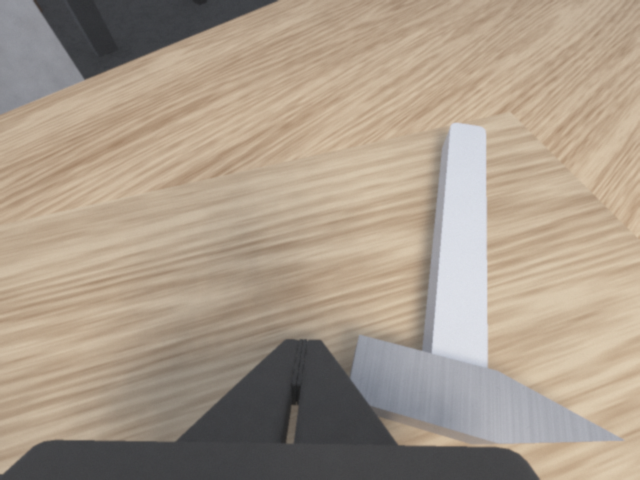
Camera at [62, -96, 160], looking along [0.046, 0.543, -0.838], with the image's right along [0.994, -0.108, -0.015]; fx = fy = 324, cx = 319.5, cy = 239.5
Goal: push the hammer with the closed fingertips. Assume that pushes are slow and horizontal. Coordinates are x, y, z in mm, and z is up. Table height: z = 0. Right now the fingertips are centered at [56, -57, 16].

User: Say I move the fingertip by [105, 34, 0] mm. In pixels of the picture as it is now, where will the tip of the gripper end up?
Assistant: [503, 255]

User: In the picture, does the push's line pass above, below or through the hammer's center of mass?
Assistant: Above it

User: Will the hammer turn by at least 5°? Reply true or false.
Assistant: true

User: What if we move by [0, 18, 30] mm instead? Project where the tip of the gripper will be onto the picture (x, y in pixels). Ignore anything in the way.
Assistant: [294, 278]

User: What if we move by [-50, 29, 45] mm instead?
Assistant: [150, 248]

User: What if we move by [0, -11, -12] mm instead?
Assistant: [306, 378]

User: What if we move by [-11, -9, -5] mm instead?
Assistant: [280, 374]

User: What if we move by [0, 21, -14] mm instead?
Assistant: [301, 312]

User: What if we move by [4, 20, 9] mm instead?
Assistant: [307, 294]
